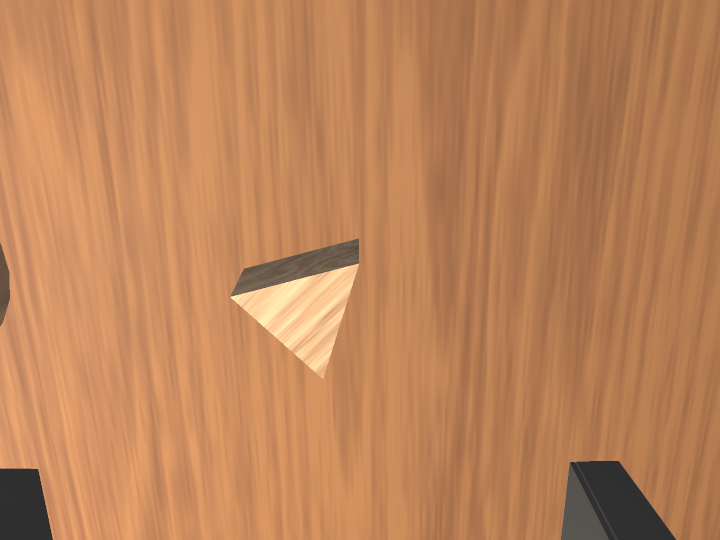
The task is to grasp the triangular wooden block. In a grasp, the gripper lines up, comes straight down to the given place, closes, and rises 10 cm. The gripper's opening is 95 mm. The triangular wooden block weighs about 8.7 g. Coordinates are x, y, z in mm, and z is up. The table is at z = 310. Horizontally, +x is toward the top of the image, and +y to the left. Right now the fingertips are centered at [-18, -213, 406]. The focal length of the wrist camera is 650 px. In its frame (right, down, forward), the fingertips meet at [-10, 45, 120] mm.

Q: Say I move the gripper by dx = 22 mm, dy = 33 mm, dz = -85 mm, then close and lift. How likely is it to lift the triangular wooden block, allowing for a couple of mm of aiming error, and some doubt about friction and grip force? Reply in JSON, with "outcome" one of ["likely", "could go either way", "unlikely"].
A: {"outcome": "could go either way"}
